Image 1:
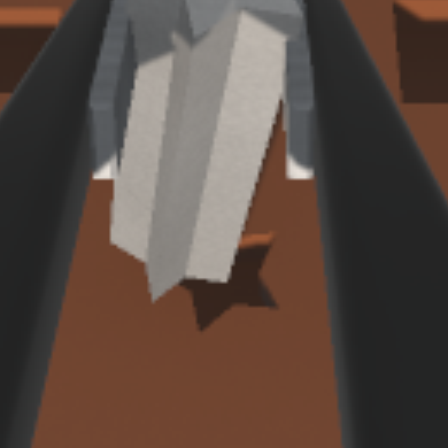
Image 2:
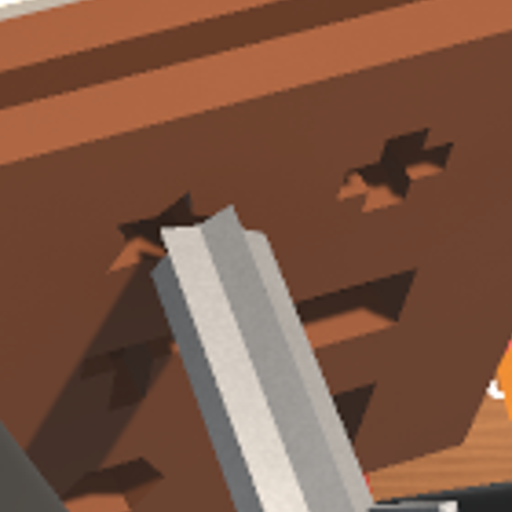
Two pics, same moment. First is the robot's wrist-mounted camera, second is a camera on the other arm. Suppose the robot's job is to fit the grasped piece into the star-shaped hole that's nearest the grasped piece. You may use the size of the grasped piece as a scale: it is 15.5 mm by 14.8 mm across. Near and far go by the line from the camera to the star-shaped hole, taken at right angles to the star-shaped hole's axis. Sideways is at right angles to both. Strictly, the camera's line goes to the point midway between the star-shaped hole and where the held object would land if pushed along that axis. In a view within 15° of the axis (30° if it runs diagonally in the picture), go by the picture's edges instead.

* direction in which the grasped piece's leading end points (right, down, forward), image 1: [-0.15, 0.54, 0.83]
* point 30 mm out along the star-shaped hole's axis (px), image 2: [265, 425]
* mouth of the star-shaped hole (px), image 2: [162, 235]

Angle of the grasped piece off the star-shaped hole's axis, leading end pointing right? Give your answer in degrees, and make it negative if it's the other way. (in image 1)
-7

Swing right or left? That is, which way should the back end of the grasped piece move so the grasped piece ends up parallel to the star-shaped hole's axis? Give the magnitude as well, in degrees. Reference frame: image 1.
left, 7°
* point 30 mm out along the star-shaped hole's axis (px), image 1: [217, 154]
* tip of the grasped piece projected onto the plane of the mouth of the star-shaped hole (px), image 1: [175, 247]
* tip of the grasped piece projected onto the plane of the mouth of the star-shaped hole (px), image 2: [201, 237]
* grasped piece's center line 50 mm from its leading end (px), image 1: [217, 14]
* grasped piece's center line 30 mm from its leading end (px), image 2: [279, 439]
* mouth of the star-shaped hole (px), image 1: [222, 270]

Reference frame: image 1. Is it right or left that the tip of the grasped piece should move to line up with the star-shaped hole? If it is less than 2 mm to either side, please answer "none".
right

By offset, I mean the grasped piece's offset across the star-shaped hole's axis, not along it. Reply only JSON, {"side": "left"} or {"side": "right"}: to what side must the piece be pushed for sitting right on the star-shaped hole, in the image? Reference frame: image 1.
{"side": "right"}
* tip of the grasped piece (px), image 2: [204, 243]

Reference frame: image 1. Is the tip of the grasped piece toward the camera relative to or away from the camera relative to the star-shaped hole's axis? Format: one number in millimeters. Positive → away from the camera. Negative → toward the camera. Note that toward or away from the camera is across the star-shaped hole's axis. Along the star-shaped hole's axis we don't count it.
3.6

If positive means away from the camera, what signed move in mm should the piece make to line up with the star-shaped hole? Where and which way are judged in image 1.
-3.6 mm
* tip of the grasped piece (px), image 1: [175, 244]

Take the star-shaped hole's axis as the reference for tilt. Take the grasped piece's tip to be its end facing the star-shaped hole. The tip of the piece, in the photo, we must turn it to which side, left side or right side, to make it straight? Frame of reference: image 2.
left

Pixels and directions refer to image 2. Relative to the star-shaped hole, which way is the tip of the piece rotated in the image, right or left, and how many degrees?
Right, 7 degrees
